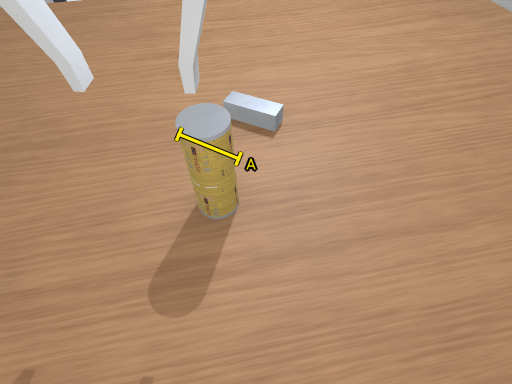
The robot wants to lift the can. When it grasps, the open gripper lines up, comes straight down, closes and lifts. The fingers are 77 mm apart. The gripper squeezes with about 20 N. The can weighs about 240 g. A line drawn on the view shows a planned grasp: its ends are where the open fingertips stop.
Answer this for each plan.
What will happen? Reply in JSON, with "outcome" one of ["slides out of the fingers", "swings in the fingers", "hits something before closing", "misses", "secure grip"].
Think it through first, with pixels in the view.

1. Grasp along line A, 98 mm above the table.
Open fingertips: [179, 134] and [238, 158]
Way in: clear.
The fingers overlap it by 36 mm from their tips.
Width at the pads: 52 mm
Once gripped, the pads press on it head-on.
Weight: about 240 g
Center of mass: [212, 167], 1 mm horizontally from the middle of where it's gripped
The pads can hold that.
Answer: {"outcome": "secure grip"}
